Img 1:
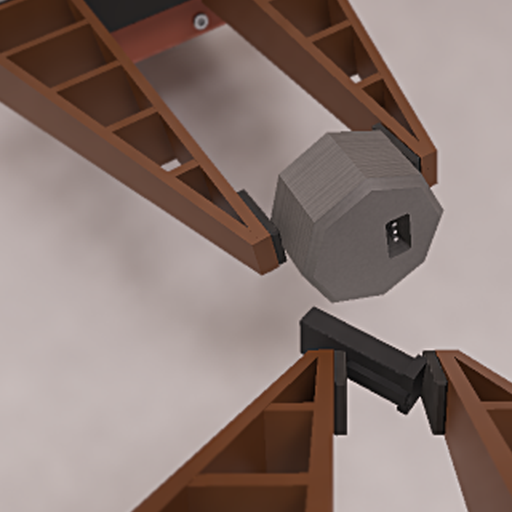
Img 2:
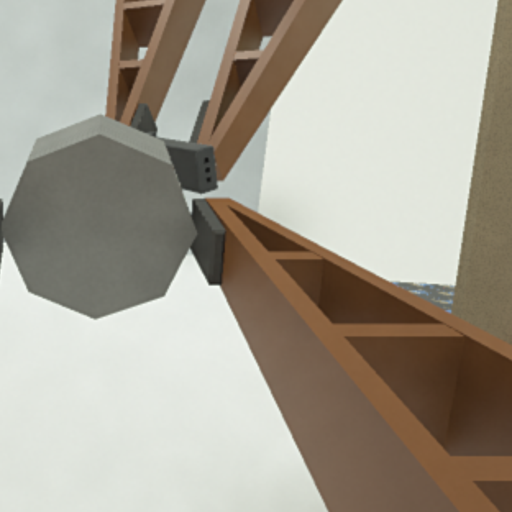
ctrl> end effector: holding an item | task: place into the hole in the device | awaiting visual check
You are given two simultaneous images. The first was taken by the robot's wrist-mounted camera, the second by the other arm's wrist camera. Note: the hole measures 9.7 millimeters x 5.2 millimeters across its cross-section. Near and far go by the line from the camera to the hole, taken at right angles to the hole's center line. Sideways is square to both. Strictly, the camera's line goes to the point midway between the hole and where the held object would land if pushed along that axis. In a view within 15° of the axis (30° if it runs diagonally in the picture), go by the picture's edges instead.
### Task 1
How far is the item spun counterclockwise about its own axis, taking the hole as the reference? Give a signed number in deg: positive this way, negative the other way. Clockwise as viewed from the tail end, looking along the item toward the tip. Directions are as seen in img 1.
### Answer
-9

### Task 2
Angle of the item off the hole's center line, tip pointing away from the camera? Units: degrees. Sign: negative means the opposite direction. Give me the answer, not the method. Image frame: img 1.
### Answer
-17

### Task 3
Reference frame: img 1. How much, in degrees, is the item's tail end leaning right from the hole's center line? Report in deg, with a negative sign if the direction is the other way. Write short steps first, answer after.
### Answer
Tip at [306, 329]
20 mm back along its center line: [403, 381]
If it were straight, that would be at [358, 412]
The difference has a component of 52.6 px right
At about 6.04 px/mm, that's 52.6 / 6.04 = 8.7 mm
Its tail end leans asin(8.7 / 20) = 26° that way, so its tip points left
=> 26

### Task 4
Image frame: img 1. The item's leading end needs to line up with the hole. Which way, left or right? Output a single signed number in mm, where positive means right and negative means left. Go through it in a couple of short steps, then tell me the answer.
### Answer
Tip at [306, 329], hole at [398, 236]
Gap along the axis ≈ 12.5 mm
Pushed straight in, it lands at [277, 284]
Its miss has a component of 126.3 px left
Scale that way ≈ 5.25 px/mm
Offset = 126.3 / 5.25 = 24.1 mm
=> 24.1

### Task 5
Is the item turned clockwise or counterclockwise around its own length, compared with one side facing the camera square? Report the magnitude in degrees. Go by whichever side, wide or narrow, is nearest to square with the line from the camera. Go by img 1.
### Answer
35° clockwise

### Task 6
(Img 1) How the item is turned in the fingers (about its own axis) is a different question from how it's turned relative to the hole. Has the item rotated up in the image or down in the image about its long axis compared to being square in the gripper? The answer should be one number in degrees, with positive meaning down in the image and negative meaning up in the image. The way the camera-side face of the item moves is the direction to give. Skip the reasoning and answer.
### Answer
-3

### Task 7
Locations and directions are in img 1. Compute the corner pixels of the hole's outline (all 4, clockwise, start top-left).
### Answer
[385, 223], [409, 212], [411, 248], [389, 259]

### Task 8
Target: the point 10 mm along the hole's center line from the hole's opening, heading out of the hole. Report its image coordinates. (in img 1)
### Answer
[425, 268]

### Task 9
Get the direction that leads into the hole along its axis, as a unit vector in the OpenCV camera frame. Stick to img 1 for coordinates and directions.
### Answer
[-0.47, -0.70, 0.54]

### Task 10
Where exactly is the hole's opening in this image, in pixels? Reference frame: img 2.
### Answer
[73, 195]

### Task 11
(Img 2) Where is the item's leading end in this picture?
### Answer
[207, 170]

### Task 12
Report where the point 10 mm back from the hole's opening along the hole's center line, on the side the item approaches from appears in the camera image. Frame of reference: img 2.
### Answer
[75, 180]

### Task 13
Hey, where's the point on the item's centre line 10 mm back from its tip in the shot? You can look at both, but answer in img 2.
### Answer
[177, 164]

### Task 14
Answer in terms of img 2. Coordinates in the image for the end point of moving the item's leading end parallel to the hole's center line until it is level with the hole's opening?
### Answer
[216, 188]
